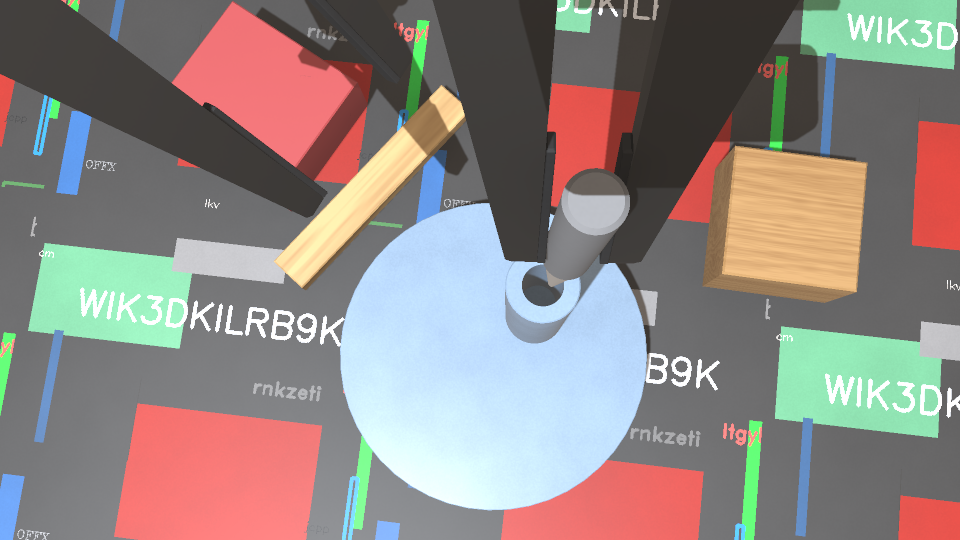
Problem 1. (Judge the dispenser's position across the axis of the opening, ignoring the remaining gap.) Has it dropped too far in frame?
Yes
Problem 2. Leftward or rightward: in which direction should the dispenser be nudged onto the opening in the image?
Leftward
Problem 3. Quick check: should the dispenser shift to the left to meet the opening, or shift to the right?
It should shift to the left.
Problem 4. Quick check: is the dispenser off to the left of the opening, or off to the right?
It's off to the right.
